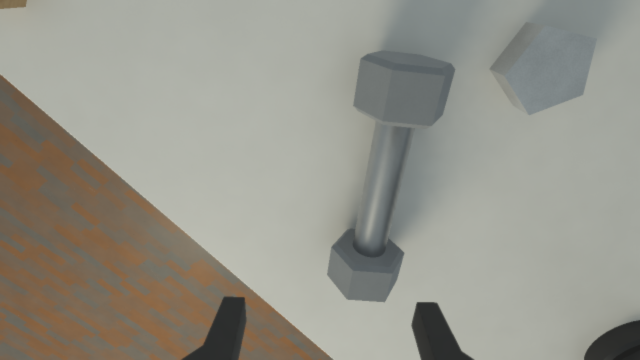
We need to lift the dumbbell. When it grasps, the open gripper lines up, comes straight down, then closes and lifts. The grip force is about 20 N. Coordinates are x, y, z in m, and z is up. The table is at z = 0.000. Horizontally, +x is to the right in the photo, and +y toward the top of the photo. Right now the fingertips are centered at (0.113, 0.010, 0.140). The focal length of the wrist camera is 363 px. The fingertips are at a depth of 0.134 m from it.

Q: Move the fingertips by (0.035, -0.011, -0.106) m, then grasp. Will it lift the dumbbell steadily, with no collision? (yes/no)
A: no
